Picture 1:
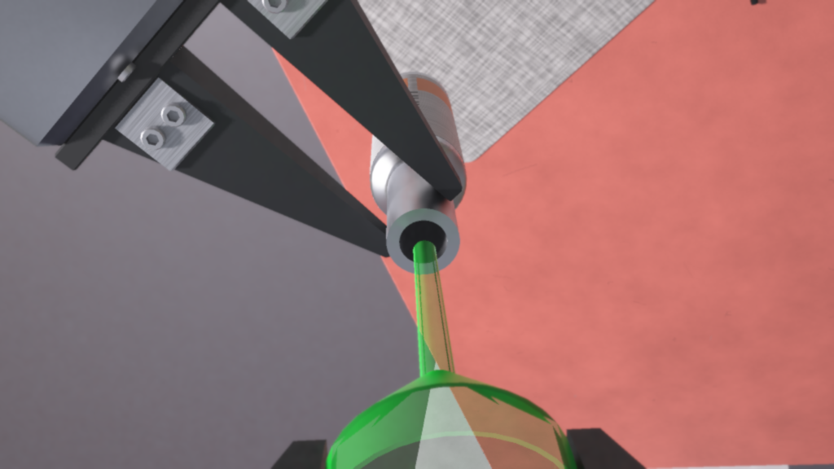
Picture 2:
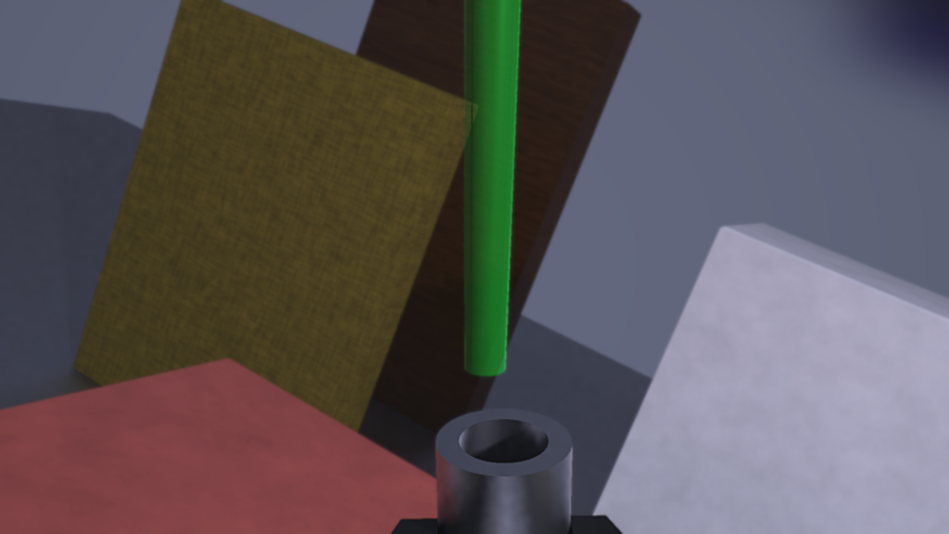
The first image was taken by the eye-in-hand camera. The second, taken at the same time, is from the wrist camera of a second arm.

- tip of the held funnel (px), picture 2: (485, 368)
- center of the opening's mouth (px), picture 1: (423, 242)
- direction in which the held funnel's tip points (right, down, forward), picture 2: [-0.02, 0.97, 0.26]
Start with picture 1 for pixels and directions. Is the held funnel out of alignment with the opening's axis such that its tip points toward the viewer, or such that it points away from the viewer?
toward
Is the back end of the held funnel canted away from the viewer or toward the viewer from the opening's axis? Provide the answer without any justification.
away
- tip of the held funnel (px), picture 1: (424, 250)
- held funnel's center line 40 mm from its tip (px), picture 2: (491, 46)
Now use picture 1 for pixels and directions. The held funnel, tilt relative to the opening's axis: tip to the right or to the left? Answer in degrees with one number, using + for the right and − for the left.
-1
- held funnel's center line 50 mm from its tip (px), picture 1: (439, 389)
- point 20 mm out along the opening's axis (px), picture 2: (503, 300)
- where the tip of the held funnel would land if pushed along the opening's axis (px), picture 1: (422, 228)
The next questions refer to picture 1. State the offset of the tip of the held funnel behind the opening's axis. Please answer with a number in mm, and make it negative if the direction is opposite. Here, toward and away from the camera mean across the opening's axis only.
-3.7
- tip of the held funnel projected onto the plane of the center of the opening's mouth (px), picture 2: (485, 450)
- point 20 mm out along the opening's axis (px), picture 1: (426, 280)
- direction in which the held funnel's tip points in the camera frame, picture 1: [-0.05, -0.48, 0.88]
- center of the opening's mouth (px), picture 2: (503, 440)
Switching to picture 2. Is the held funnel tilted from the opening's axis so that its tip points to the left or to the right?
left
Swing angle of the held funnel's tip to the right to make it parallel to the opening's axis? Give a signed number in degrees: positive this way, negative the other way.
2
